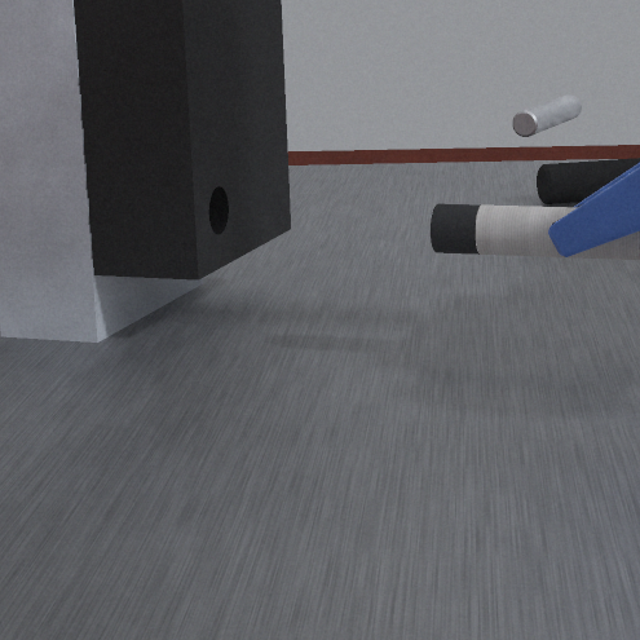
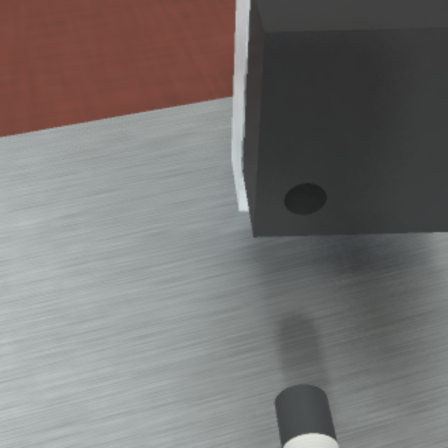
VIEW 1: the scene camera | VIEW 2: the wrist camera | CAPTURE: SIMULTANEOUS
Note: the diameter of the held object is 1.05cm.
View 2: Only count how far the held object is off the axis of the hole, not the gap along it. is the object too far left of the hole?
yes
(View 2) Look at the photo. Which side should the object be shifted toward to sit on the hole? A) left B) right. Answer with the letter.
B
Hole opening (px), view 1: (219, 210)
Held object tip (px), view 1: (435, 228)
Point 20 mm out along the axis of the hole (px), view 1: (299, 213)
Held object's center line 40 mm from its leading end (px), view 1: (623, 234)
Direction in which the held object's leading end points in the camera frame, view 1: [-0.95, -0.04, 0.30]
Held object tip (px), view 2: (300, 399)
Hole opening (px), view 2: (305, 199)
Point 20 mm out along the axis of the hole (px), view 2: (320, 258)
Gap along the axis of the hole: 55.3 mm
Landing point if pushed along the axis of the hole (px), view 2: (262, 201)
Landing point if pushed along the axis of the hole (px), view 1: (199, 220)
